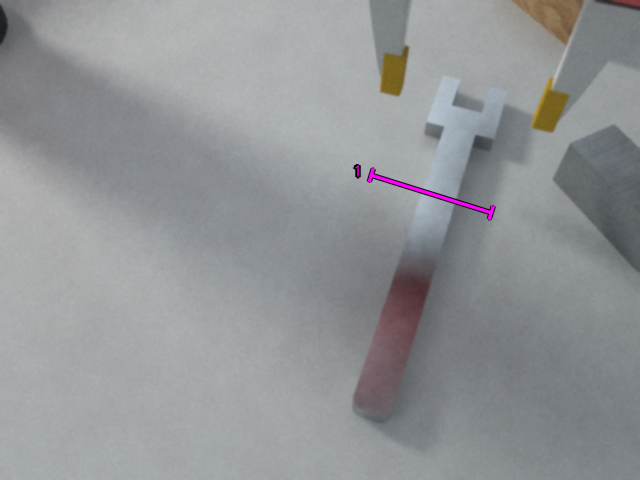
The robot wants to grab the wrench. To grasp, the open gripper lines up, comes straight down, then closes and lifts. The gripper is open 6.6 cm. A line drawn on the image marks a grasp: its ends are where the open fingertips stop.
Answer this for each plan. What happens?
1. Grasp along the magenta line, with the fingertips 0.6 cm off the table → It's held firmly, and lifts cleanly.
